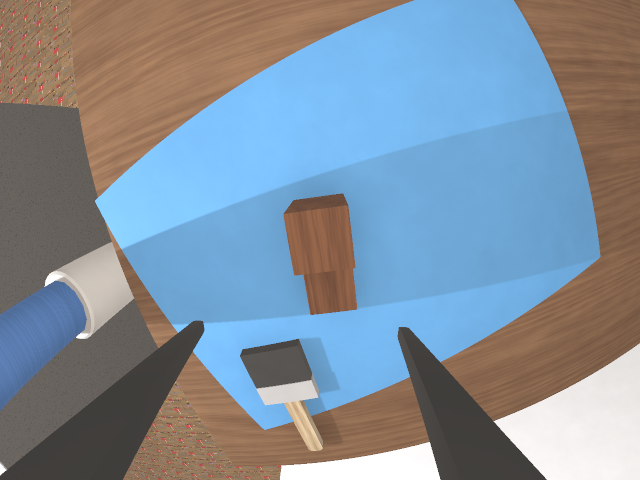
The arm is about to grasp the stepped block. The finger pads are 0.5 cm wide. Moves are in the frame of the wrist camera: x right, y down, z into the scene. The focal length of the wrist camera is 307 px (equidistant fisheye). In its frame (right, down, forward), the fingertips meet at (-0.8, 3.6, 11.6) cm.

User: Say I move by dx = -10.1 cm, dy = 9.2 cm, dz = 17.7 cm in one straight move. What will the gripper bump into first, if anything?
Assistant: The paintbrush

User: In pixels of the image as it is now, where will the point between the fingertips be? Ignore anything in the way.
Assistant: (215, 360)

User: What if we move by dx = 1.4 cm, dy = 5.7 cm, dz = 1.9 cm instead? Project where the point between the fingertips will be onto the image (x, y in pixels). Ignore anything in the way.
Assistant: (330, 424)
